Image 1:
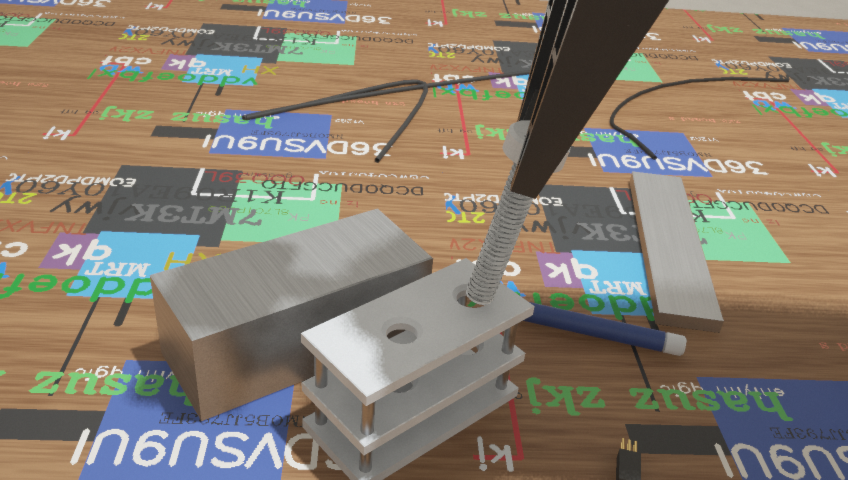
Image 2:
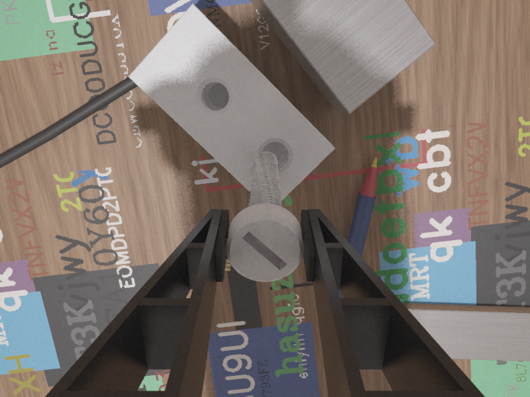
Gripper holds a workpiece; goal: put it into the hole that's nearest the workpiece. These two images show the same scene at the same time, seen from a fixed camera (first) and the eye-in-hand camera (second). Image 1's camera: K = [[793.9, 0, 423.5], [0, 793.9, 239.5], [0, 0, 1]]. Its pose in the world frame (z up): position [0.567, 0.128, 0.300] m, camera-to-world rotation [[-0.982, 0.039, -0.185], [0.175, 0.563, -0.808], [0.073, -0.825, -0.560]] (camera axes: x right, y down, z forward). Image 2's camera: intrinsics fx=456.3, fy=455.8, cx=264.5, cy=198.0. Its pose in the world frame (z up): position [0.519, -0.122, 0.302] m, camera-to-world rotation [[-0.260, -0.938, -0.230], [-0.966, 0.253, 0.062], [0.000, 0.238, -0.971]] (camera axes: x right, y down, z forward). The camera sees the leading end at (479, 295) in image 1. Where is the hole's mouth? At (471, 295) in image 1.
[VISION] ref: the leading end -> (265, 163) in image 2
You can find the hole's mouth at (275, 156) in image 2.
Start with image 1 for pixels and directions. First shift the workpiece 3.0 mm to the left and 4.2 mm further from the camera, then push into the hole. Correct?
No. Tilt the workpiece's rear end 10 degrees to the left, pivoting on its leading end. Then make that move, and push it straight in.
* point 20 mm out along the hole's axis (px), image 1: (477, 255)
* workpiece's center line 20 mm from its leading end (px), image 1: (494, 257)
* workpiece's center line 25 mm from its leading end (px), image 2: (265, 185)
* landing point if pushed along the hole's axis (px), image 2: (265, 162)
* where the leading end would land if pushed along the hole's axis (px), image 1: (478, 302)
